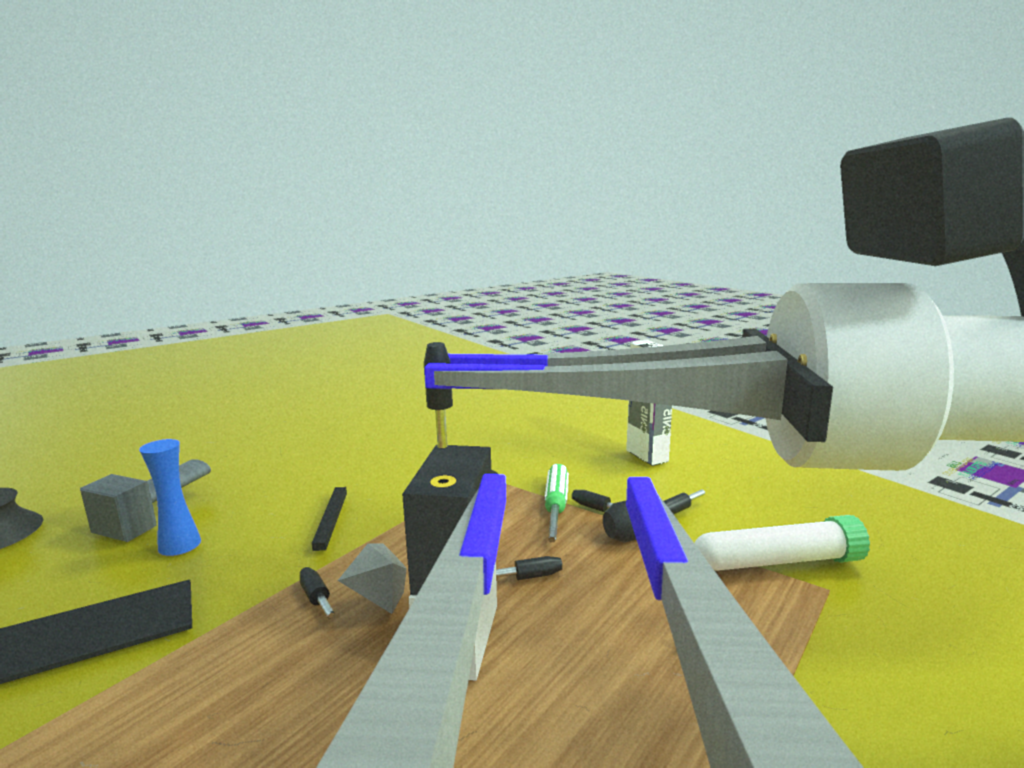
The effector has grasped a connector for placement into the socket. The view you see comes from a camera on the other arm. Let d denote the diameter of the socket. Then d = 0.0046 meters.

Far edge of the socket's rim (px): (443, 478)
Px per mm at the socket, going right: 2.5
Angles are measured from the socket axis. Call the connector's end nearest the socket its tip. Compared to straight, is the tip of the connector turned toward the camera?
No
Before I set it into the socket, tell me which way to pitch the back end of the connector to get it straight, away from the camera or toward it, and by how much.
Away from the camera by 2°
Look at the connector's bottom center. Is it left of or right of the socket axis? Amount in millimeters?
Right, 1 mm
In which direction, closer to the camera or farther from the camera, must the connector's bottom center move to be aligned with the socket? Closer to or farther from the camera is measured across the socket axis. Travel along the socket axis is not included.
Closer
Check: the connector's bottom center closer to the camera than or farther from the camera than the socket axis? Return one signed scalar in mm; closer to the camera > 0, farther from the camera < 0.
-2
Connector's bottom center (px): (442, 447)
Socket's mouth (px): (443, 481)
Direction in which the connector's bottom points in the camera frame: [0.02, 0.94, 0.34]
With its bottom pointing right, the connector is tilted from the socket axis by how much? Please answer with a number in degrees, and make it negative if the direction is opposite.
+1
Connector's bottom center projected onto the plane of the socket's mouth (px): (444, 478)
